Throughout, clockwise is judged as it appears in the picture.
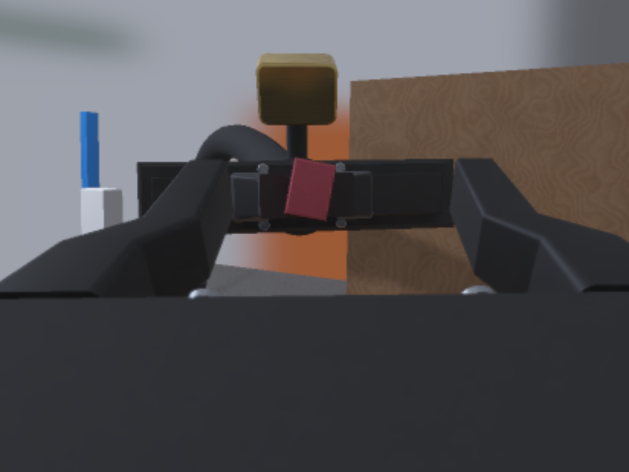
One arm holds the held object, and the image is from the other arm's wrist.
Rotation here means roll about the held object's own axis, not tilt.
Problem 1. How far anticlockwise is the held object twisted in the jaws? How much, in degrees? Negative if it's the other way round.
-12
